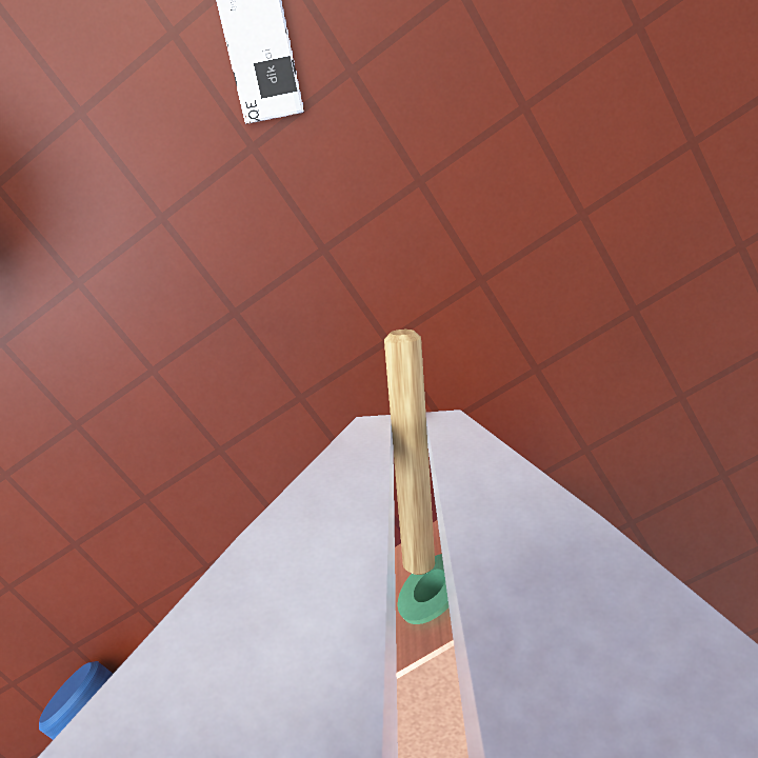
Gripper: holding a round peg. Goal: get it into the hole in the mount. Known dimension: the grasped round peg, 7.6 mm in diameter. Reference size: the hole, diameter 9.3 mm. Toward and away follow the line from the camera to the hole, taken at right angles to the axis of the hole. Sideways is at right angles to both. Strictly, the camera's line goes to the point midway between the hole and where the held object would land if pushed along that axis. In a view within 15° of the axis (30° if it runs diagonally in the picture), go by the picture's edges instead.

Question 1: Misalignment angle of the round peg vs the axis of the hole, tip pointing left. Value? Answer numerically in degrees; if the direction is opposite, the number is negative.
30.7
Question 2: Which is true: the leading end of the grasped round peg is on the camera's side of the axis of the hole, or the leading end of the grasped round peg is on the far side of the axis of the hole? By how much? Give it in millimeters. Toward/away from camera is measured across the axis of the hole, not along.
Far side, 2 mm
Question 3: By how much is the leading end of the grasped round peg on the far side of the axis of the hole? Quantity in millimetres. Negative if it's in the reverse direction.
2
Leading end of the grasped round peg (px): x=419, y=568
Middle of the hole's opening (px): x=429, y=585
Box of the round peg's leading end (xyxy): [409, 561, 429, 574]
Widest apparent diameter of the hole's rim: 40 px
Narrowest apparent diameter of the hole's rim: 22 px
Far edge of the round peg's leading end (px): x=415, y=562
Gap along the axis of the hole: 4 mm
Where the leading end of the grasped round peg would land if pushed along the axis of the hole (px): x=428, y=578
